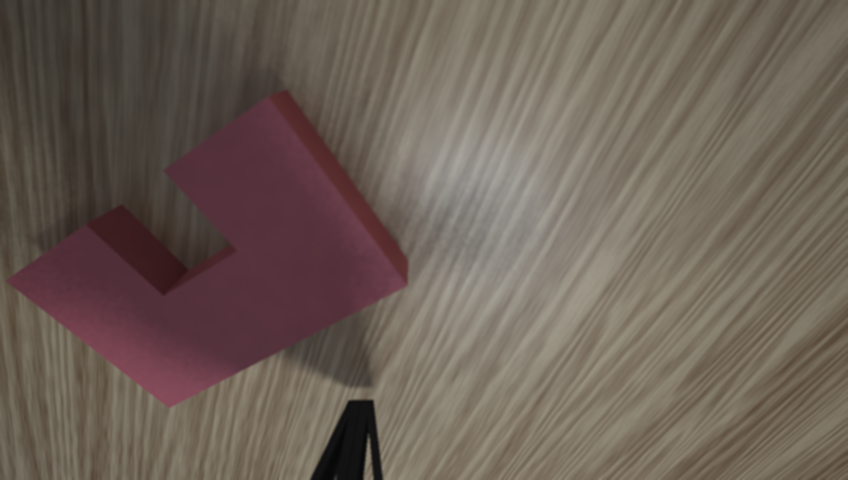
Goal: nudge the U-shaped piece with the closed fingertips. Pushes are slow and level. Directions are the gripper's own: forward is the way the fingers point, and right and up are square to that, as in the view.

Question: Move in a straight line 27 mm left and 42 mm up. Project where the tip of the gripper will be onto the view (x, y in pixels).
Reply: (242, 293)

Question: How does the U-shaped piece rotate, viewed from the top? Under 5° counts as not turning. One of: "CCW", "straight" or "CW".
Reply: straight
